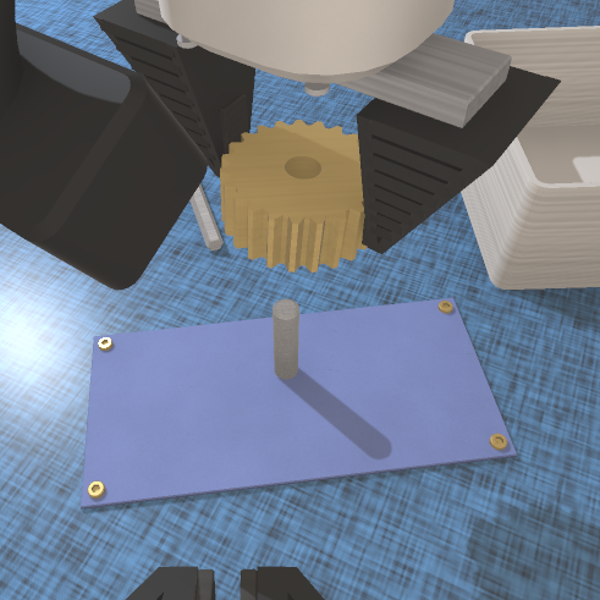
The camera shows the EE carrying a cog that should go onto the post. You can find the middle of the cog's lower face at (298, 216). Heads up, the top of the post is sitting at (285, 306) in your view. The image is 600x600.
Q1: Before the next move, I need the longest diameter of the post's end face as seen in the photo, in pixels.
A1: 19
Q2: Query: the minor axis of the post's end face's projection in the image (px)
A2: 15
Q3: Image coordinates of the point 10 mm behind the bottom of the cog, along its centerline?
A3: (301, 189)
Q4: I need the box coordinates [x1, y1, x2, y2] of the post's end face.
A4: [276, 299, 295, 314]
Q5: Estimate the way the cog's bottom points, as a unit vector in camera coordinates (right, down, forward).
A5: [-0.02, 0.65, 0.76]
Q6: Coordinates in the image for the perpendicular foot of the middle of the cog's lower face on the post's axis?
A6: (285, 214)
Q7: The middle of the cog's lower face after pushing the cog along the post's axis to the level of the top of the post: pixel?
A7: (296, 308)
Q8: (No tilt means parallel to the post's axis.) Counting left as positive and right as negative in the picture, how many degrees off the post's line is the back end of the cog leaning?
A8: -3°
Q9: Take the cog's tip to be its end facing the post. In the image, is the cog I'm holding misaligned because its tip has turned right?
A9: No
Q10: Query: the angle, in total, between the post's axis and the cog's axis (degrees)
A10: 3
